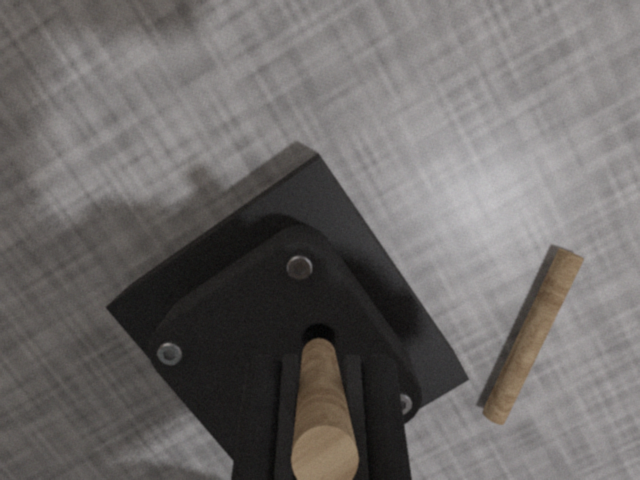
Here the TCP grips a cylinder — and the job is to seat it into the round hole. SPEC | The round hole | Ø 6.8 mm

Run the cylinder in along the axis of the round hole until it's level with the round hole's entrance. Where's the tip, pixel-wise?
(319, 339)

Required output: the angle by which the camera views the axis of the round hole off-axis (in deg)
26

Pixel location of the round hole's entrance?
(319, 340)

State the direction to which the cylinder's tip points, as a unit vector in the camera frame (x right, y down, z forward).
[-0.02, 0.04, 1.00]

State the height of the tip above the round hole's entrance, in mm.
6.5

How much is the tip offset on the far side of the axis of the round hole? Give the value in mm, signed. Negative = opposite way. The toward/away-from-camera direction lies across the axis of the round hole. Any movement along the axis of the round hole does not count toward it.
-0.2

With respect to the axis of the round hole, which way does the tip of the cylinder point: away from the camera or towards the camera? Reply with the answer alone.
away

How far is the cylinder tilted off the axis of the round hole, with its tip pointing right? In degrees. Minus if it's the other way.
-1

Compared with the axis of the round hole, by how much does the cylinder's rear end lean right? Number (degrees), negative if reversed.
1

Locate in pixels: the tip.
(318, 355)
